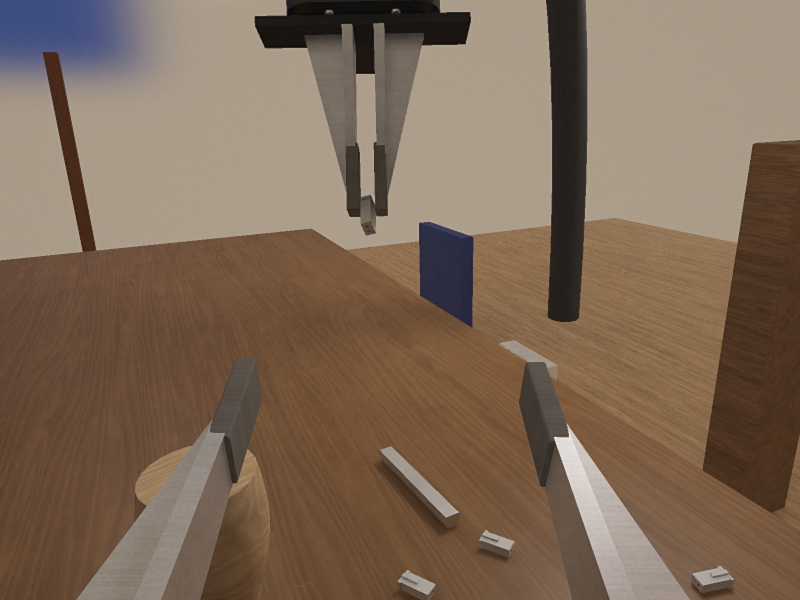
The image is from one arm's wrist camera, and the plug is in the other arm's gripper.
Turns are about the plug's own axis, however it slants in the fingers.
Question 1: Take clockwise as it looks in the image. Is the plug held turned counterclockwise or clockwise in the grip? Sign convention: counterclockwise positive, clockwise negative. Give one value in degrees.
15

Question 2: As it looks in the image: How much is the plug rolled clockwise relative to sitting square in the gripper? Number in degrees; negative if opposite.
-15
